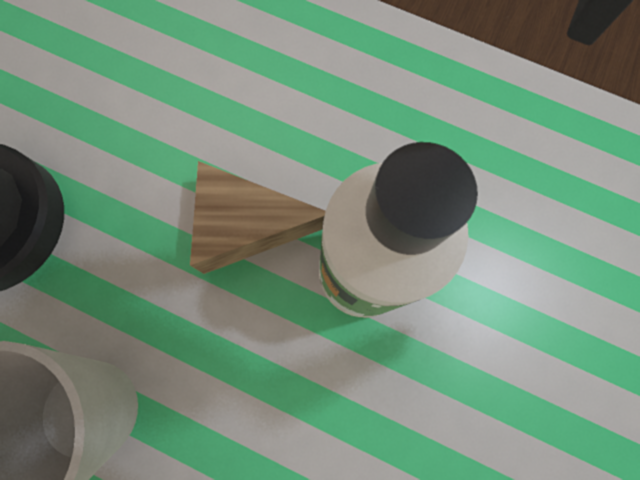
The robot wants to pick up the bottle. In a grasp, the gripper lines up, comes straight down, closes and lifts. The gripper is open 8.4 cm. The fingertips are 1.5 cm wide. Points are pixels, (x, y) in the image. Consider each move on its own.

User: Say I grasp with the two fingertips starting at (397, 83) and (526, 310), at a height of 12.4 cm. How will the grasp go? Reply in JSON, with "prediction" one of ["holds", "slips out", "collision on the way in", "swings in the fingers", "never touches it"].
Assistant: {"prediction": "slips out"}

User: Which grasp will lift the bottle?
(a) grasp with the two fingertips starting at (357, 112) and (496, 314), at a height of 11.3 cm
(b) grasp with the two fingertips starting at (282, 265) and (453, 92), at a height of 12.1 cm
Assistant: (a)

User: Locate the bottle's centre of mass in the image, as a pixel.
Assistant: (379, 251)

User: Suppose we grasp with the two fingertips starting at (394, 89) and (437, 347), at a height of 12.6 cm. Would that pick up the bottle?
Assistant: Yes

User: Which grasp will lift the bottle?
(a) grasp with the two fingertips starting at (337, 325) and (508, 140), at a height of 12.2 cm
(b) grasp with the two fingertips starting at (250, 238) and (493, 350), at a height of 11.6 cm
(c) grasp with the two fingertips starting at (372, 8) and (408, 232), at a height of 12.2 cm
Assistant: (a)

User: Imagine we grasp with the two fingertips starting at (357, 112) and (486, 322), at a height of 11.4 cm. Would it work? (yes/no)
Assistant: yes

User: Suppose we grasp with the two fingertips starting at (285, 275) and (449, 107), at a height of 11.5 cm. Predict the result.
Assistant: It slips out of the fingers as they lift.

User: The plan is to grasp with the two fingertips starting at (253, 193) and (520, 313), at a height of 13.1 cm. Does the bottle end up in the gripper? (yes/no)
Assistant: no

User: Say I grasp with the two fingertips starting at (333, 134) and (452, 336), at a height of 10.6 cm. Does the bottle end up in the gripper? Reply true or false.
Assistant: true
